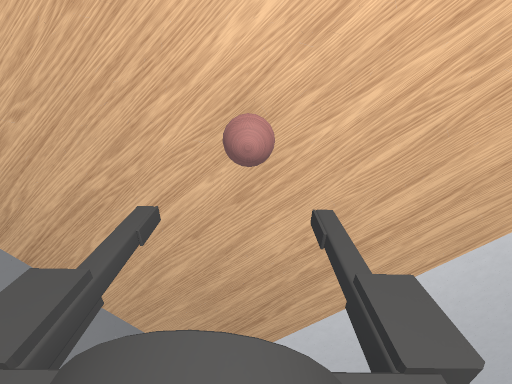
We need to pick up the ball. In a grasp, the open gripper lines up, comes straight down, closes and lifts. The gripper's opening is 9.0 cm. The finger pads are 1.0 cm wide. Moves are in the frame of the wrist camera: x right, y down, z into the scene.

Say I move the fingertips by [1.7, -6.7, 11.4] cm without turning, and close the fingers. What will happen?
It's held firmly, and lifts cleanly.

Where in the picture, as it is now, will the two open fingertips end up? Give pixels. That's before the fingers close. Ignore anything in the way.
[220, 143] and [299, 145]

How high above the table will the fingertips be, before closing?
3.6 cm

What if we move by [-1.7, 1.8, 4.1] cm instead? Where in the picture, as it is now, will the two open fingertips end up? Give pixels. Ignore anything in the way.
[162, 231] and [276, 233]

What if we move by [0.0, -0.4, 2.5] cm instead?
[175, 204] and [302, 206]
